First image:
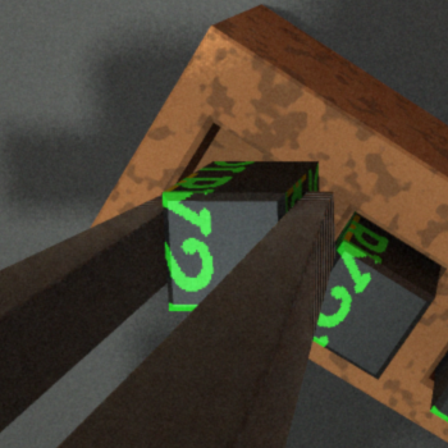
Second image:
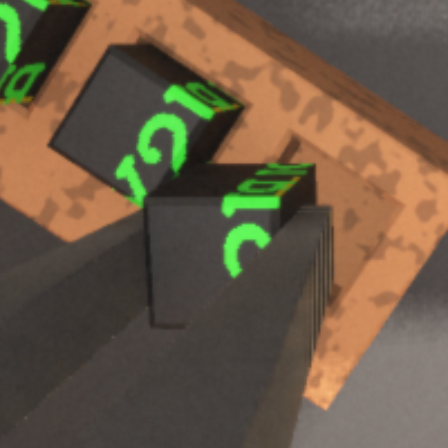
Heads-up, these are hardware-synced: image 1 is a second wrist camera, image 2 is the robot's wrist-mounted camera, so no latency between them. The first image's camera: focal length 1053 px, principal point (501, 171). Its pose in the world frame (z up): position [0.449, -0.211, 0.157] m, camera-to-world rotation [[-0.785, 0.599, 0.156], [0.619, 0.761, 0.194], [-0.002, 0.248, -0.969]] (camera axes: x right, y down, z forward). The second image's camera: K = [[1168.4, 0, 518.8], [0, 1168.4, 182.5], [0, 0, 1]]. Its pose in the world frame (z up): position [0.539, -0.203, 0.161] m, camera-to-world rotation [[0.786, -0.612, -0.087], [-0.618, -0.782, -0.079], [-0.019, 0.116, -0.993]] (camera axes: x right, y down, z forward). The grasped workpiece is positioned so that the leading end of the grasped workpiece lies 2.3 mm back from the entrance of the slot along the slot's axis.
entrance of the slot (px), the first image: (232, 200)
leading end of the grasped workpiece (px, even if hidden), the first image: (269, 211)
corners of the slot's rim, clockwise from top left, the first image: (211, 123), (310, 185), (252, 274), (155, 215)
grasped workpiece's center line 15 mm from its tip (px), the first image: (241, 238)
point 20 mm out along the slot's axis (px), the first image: (190, 246)
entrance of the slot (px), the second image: (309, 224)
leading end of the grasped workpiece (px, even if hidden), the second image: (261, 219)
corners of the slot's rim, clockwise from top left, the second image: (290, 137), (396, 207), (328, 309), (224, 240)
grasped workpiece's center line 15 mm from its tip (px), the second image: (229, 248)
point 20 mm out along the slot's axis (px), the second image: (273, 252)
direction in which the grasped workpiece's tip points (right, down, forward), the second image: [0.01, -0.18, 0.98]
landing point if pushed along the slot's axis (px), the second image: (265, 216)
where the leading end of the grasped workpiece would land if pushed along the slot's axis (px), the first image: (272, 206)
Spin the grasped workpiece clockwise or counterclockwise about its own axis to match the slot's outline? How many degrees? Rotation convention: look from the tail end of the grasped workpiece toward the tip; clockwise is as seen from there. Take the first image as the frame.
34° clockwise
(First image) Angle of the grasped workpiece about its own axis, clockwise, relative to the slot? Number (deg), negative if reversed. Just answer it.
-34
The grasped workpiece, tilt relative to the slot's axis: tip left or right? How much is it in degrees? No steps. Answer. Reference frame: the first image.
0°
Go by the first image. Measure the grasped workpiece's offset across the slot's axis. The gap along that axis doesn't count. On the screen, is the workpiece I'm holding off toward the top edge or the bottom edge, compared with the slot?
bottom
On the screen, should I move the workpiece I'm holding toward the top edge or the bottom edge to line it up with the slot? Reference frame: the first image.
top
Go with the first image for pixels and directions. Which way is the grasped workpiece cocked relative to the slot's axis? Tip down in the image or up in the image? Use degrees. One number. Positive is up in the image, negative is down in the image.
-4
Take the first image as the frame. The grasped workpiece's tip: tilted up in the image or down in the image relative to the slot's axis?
down
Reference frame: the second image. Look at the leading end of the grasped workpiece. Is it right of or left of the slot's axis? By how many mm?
5.5 mm left
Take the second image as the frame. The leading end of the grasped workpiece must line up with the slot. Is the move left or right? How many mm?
5.5 mm right
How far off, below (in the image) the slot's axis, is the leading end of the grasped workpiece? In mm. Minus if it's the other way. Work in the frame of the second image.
-0.9
